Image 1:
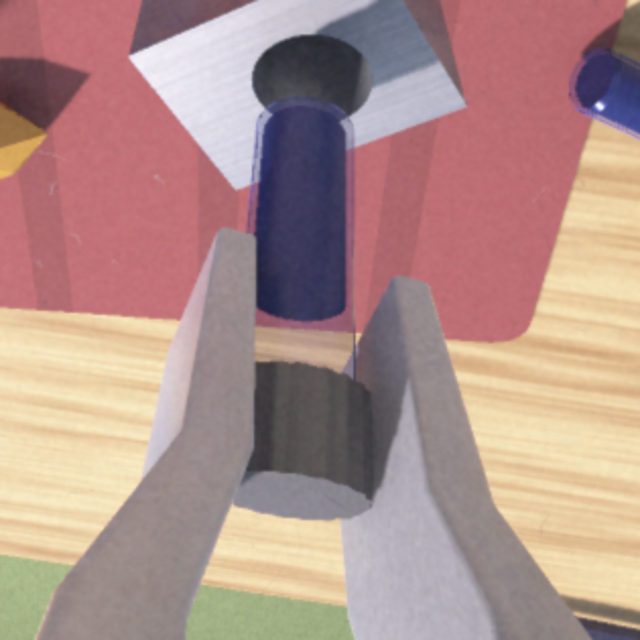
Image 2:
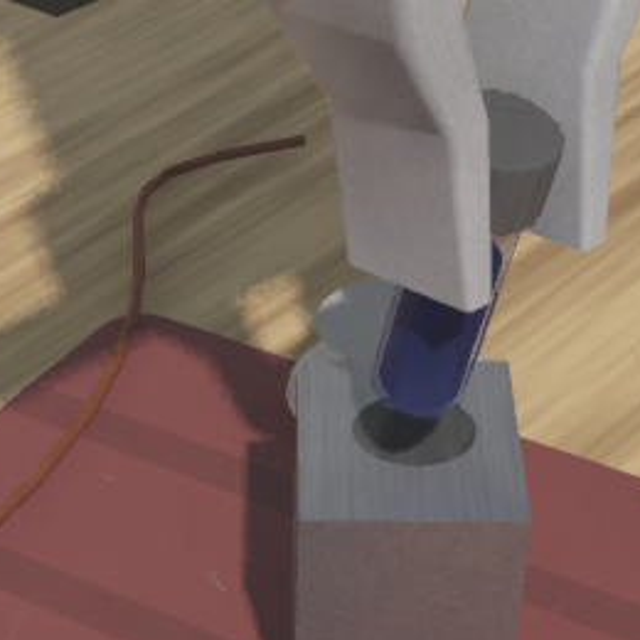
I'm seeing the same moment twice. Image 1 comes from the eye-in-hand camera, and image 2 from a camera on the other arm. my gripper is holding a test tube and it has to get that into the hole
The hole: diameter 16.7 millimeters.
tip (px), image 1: (305,122)
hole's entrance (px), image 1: (311,81)
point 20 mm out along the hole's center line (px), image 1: (316,198)
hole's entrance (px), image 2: (414,429)
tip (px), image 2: (416,388)
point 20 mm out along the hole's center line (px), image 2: (423,300)
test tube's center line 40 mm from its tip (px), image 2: (495,138)
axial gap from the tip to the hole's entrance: 7.3 mm
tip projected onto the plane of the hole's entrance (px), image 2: (413,434)
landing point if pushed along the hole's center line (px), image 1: (304,83)
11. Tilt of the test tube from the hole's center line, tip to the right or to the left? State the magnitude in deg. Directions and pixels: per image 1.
right, 3°
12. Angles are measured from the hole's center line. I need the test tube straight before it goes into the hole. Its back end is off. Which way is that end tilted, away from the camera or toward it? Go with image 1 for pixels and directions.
Away from the camera.
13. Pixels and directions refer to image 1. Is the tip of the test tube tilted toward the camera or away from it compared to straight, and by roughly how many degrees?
Toward the camera, 12°
